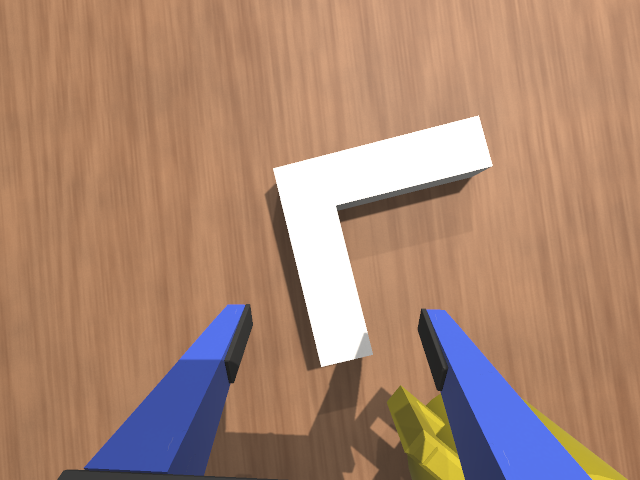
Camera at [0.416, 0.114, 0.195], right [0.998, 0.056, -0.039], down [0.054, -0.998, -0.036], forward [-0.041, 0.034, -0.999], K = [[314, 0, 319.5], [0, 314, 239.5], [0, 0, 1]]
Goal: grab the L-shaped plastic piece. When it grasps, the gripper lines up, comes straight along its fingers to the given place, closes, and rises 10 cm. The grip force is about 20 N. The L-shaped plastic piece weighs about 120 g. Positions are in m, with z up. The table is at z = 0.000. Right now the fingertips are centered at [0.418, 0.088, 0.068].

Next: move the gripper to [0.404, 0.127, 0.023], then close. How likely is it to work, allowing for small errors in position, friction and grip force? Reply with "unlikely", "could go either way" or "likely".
could go either way
